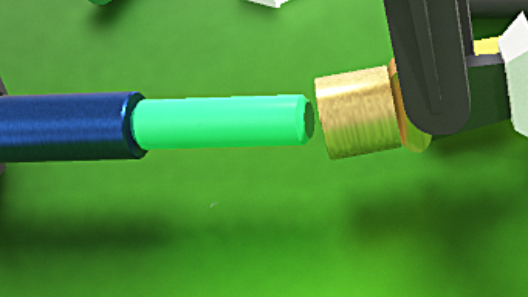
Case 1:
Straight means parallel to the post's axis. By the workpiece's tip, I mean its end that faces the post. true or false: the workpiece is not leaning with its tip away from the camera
true

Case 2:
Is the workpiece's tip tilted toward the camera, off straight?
Yes.

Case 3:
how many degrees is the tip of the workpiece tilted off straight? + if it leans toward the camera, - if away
+12°

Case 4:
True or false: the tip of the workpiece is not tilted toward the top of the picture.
True

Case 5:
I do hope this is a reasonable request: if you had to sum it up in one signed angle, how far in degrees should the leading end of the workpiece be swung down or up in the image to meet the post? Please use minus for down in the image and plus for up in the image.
+9°
